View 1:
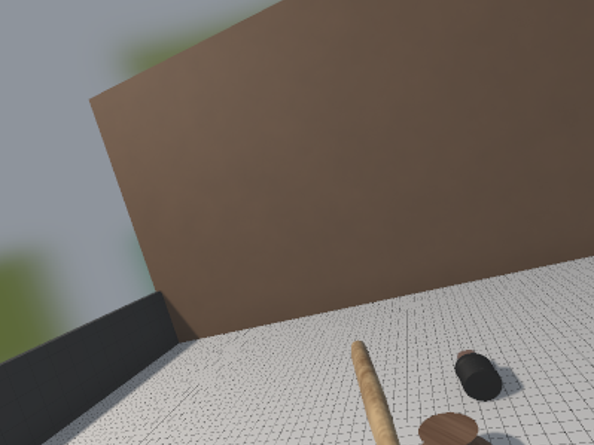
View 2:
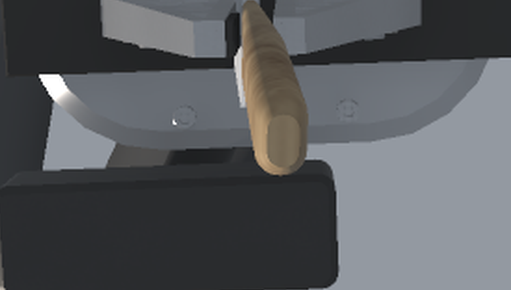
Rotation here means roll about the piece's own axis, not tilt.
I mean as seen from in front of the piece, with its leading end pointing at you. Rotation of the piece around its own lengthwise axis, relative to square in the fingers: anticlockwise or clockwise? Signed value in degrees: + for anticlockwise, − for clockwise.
-4
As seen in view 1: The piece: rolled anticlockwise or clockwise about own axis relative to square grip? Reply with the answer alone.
Anticlockwise
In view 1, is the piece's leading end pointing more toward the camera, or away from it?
Away
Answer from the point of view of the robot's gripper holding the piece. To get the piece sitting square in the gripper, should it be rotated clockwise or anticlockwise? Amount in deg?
4° clockwise
